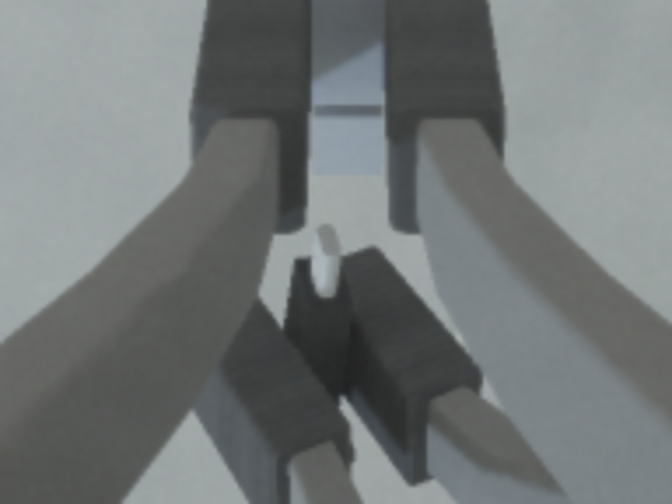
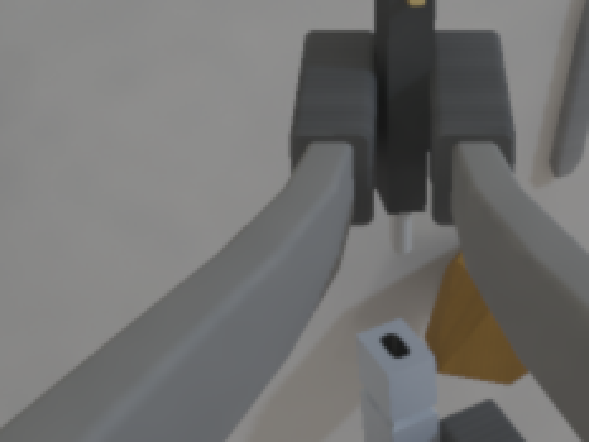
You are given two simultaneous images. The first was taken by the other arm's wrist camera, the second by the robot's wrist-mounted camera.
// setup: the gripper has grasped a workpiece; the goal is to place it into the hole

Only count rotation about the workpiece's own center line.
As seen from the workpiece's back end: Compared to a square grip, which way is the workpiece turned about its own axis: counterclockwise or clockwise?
counterclockwise

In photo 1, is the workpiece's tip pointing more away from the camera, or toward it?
toward

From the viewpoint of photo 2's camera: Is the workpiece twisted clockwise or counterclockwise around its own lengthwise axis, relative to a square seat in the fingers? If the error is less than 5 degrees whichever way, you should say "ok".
counterclockwise

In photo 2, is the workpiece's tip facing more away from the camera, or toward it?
away
